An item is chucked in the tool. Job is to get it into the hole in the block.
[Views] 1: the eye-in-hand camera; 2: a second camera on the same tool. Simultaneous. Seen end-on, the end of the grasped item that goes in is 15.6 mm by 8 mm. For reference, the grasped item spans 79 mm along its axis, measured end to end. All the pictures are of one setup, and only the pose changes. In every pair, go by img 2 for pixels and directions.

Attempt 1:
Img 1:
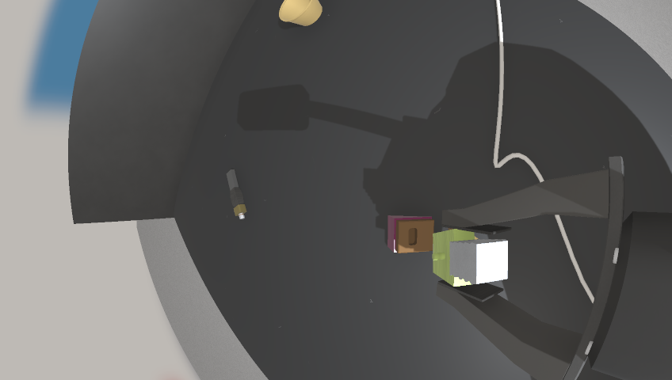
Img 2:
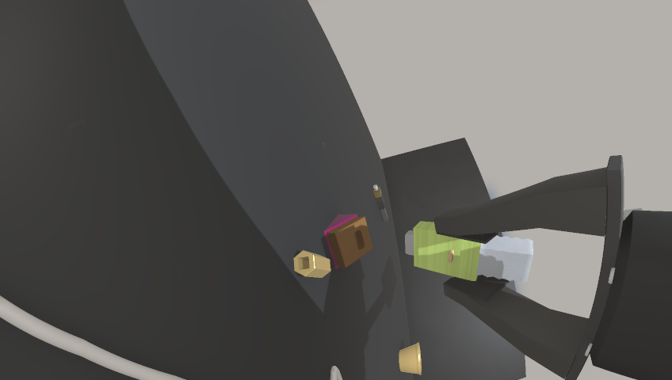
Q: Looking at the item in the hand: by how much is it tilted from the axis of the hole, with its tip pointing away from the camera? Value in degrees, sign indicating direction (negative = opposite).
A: -9
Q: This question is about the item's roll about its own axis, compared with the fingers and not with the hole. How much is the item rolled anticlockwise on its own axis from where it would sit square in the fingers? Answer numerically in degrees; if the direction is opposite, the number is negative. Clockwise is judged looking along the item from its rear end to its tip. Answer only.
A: 1
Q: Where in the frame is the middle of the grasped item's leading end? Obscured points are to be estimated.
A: (407, 242)

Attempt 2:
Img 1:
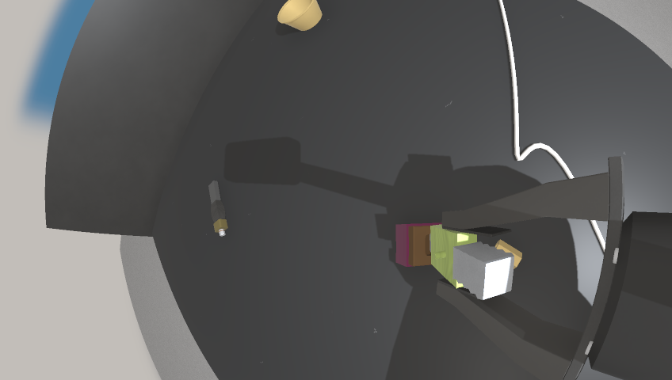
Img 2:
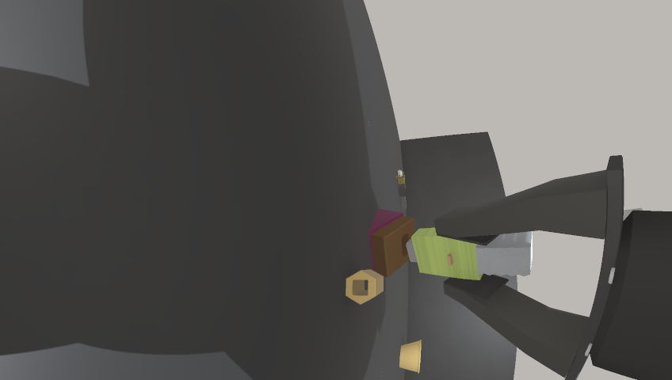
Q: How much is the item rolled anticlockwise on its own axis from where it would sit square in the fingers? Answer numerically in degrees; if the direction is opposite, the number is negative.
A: 5
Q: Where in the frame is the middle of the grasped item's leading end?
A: (410, 250)

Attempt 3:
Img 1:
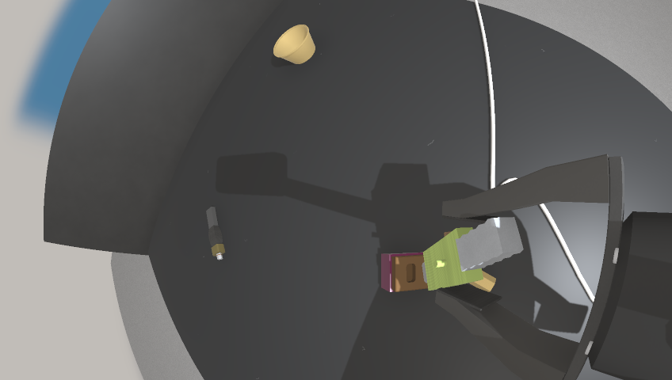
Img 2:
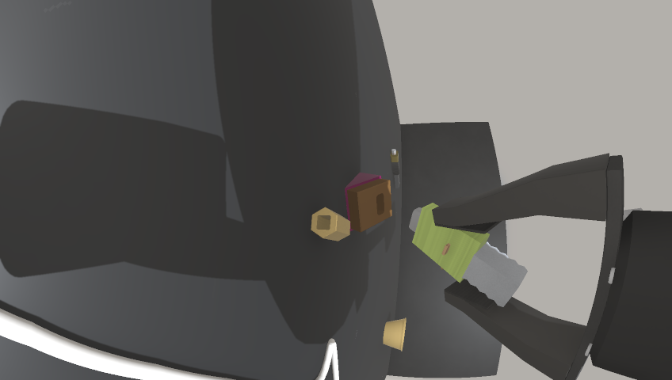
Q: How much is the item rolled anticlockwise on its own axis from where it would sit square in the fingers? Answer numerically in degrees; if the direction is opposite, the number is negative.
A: -3
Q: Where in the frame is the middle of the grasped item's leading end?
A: (414, 217)

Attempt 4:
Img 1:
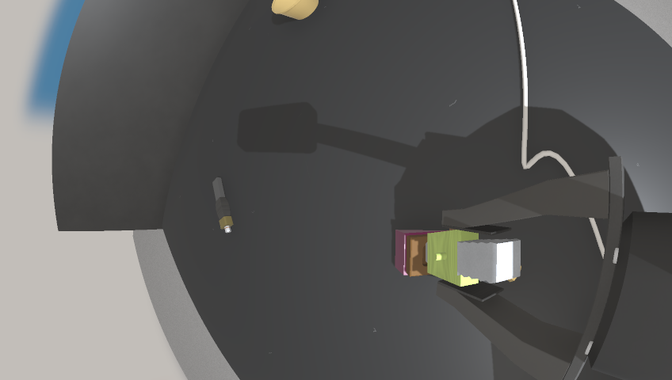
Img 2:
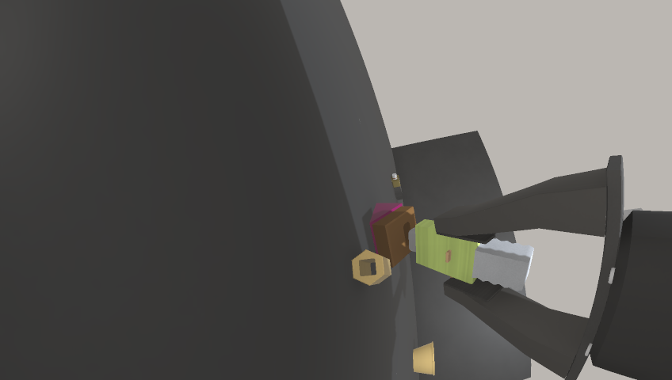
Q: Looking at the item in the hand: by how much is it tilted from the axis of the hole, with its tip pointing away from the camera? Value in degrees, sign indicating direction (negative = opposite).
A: 2
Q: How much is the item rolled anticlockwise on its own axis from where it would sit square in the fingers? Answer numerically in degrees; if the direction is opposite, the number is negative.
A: -1
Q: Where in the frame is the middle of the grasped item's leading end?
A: (412, 238)

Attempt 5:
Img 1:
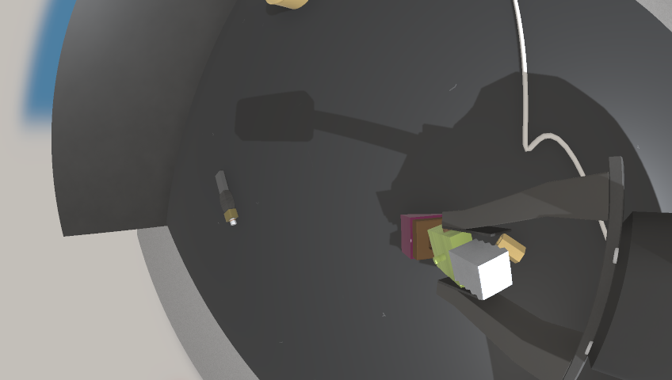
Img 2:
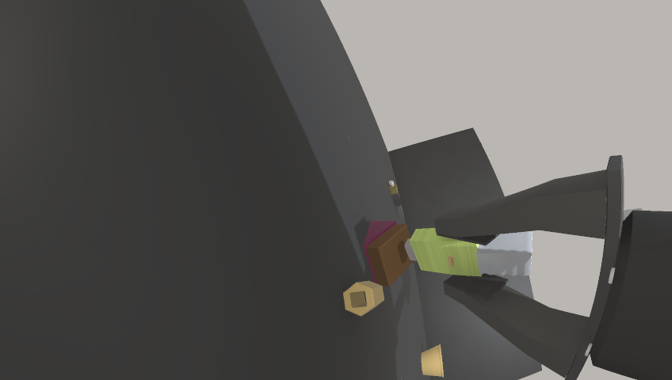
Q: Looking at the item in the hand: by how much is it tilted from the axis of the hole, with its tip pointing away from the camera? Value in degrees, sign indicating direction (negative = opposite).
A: -3
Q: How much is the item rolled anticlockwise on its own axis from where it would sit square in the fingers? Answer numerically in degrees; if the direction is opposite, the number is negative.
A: 18
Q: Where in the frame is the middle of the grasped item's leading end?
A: (409, 249)

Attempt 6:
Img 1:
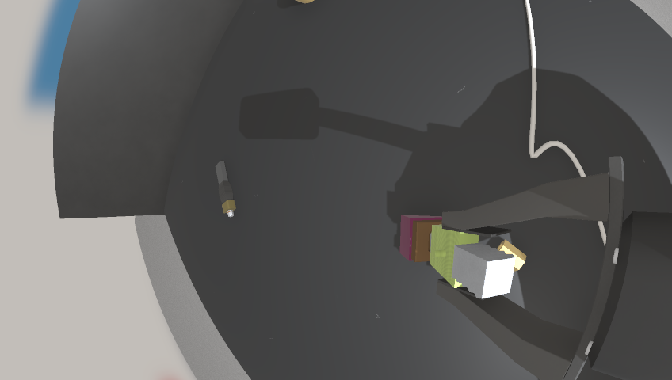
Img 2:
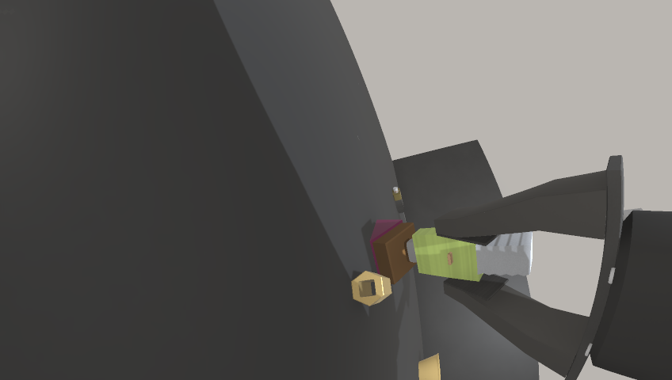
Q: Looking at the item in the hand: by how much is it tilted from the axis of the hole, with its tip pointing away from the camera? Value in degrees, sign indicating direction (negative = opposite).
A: 0
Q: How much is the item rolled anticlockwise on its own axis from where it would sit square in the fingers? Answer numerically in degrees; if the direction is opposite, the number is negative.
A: 0
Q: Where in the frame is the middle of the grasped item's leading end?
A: (410, 250)
